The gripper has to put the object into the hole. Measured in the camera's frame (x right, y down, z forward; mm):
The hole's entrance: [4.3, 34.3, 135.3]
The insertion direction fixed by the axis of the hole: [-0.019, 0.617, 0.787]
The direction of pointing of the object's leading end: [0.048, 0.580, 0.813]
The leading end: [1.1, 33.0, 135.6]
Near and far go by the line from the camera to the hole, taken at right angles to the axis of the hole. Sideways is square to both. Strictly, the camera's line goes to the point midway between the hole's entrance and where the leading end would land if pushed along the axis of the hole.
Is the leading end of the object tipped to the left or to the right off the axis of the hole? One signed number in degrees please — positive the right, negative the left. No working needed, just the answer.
+4
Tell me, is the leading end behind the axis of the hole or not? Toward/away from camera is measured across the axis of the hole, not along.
yes
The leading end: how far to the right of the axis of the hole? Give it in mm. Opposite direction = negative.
-3
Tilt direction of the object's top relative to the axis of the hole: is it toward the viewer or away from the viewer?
toward
